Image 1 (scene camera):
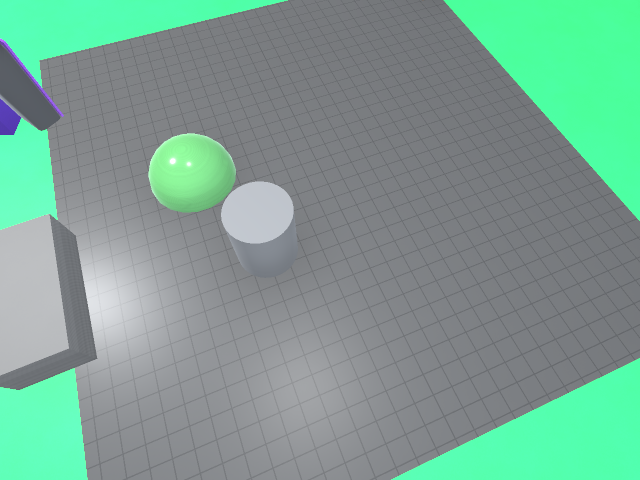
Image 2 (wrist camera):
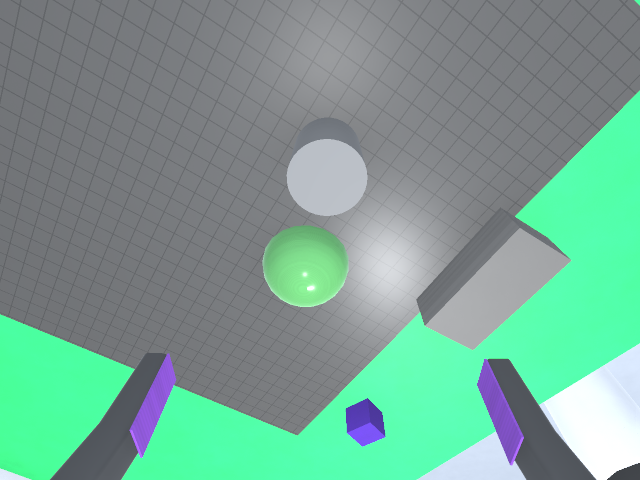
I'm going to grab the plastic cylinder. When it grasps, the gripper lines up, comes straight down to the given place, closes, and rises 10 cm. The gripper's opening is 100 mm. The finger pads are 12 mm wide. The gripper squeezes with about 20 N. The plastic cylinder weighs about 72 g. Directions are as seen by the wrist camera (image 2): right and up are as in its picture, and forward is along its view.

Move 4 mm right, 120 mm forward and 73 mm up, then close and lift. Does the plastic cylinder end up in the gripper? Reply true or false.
false

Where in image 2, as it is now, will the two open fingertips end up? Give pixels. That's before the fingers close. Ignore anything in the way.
[251, 191] and [407, 193]

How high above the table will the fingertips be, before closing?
21 mm

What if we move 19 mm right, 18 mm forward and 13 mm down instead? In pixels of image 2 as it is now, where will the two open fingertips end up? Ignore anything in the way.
[241, 385] and [510, 390]

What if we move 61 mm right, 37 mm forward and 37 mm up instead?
[349, 250] and [588, 252]
